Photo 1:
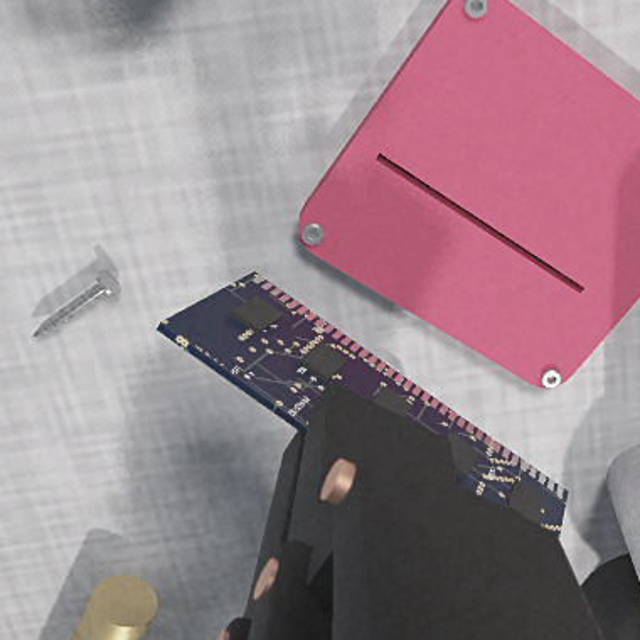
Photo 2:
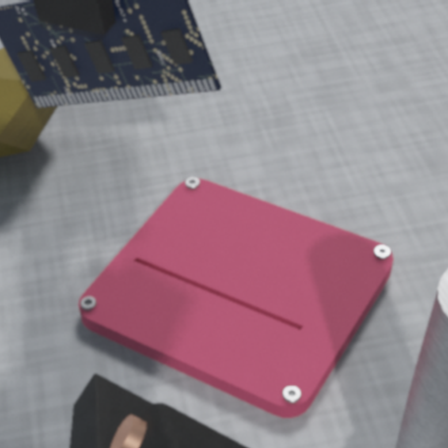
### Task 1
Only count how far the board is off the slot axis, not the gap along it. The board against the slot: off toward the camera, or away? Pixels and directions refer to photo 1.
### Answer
toward the camera
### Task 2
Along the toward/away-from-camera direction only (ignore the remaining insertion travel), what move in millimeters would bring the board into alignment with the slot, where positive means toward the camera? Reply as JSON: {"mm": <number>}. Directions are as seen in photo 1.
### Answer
{"mm": -9}
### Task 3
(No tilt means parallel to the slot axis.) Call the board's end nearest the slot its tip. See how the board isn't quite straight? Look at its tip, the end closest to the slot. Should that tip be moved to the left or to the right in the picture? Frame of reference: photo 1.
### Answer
Left
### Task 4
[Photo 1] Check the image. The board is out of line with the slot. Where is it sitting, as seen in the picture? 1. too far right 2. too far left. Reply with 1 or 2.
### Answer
2
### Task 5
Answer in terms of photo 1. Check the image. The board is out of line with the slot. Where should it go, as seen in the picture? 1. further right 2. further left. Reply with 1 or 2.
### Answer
1
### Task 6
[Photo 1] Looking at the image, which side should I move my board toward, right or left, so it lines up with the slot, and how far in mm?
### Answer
Right, 24 mm
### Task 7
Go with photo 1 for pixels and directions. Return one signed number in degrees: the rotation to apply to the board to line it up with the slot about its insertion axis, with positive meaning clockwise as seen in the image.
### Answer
4
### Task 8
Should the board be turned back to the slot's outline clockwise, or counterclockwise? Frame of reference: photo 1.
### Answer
clockwise
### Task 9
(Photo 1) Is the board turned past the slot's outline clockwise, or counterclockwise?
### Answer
counterclockwise
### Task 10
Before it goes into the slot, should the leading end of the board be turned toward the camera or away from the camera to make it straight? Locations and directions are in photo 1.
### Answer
toward
